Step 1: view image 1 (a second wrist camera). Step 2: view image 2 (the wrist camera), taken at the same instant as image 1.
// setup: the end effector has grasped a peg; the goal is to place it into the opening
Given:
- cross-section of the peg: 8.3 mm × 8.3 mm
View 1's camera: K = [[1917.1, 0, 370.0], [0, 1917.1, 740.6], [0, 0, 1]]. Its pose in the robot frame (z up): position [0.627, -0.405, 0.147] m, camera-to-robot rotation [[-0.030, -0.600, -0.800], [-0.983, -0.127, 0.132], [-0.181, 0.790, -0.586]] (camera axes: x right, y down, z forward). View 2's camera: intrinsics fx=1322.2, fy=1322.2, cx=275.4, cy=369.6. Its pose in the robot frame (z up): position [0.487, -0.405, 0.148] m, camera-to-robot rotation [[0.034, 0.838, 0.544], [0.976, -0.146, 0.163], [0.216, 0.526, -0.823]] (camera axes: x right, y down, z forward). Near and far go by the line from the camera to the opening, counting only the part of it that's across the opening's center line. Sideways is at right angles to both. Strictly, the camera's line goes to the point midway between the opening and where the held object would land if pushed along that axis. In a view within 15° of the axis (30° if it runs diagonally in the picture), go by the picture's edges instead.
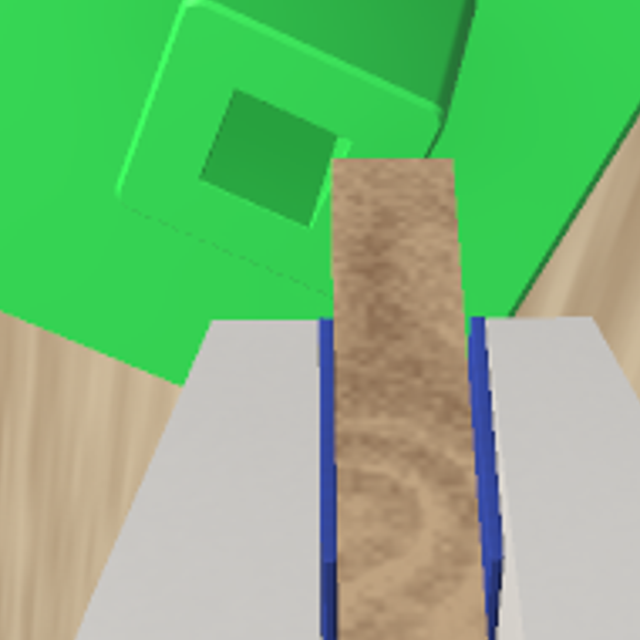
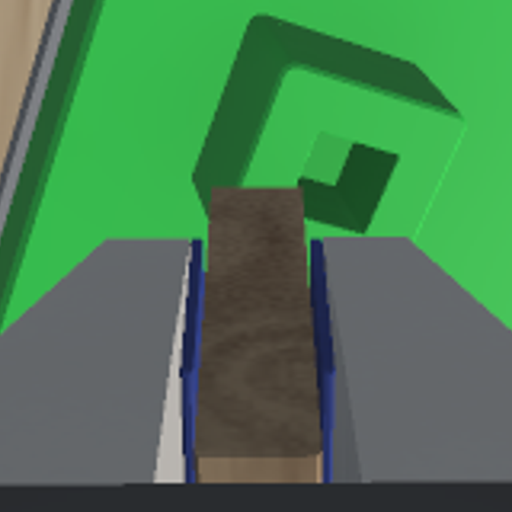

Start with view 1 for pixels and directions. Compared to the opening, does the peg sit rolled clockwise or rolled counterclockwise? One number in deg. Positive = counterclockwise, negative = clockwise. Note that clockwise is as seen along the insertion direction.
21
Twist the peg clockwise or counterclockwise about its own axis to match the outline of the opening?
Clockwise
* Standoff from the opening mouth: 5 mm
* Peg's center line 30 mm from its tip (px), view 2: [257, 401]
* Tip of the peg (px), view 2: [256, 226]
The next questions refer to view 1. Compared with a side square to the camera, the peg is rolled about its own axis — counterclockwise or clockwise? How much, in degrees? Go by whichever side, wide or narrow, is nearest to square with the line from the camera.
Clockwise, 3°
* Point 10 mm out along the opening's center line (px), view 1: [243, 250]
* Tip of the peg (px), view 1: [390, 204]
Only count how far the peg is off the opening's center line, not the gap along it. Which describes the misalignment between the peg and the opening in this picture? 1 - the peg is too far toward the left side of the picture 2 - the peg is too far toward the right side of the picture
2
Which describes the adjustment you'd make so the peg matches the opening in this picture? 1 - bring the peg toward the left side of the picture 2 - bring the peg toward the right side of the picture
1
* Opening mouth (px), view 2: [342, 184]
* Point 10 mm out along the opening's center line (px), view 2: [370, 229]
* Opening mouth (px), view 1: [273, 161]
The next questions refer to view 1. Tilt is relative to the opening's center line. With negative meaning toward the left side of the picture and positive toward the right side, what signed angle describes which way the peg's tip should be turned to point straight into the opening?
+12°
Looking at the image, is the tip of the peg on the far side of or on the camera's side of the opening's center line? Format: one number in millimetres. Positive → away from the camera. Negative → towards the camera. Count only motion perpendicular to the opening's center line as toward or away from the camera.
-4
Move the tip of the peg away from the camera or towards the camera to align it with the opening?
Away
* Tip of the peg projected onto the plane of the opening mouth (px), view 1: [402, 162]
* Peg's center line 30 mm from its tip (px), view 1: [404, 527]
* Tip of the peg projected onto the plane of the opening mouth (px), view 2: [246, 205]
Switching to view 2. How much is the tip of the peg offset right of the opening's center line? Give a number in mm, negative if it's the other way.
-9
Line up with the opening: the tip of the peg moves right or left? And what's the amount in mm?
Right, 9 mm
